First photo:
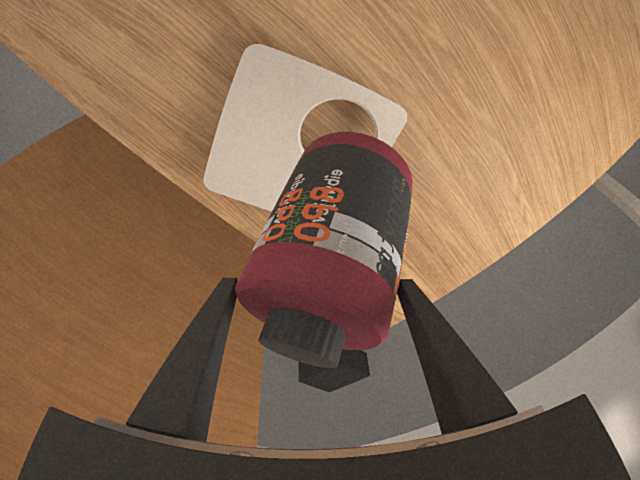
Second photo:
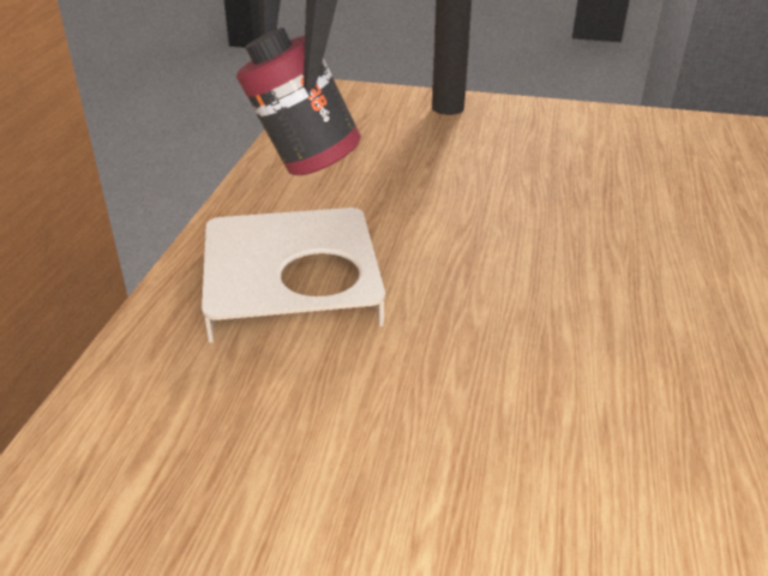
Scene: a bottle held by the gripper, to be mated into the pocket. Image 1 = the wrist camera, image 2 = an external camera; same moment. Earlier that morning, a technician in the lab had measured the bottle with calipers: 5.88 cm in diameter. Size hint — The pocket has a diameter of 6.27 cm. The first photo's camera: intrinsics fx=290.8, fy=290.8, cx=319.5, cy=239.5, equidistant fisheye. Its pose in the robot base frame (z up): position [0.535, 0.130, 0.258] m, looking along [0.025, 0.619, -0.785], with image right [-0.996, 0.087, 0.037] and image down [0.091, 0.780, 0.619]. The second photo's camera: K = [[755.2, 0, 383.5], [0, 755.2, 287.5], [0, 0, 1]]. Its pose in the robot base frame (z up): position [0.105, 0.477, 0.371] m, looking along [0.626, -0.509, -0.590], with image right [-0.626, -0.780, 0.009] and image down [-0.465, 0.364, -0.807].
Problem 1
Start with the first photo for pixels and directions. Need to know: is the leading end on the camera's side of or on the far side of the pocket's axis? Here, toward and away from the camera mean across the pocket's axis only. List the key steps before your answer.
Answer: The first photo: leading end at [355, 177], pocket at [338, 136]
The second photo: leading end at [325, 155], pocket at [320, 271]
Let g be the gap along the axis, d the offset away from the first photo's camera, and s the offset to the right in the first photo
s ≈ 2.5 mm
In the first photo it looks 22.6 mm out along the axis: 0.32 g + 0.95 d - 0.02 s = 22.6
In the second photo it looks 83.2 mm out along the axis: 0.82 g - 0.42 d - 0.39 s = 83.2
Solving: g = 98.0 mm, d = -9.2 mm
=> camera's side
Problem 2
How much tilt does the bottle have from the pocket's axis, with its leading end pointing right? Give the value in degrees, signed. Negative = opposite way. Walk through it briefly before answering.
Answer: Leading end at [355, 177]
50 mm back along its center line: [329, 259]
If it were straight, that would be at [374, 237]
The difference has a component of 51.1 px left
At about 2.57 px/mm, that's 51.1 / 2.57 = 19.9 mm
Its rear end leans asin(19.9 / 50) = 23° that way, so its leading end points right
=> 23
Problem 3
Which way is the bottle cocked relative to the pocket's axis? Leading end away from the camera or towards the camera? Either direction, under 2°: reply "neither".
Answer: towards
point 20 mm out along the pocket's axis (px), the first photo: [340, 144]
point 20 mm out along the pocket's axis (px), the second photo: [318, 250]
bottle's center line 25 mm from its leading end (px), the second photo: [309, 125]
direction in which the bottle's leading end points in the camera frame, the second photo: [0.41, 0.79, 0.45]
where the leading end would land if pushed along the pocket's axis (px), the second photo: [330, 267]
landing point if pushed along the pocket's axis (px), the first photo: [337, 125]
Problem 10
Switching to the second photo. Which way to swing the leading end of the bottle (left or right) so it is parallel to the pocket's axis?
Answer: left
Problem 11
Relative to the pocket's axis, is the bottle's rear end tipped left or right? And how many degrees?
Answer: left, 24°
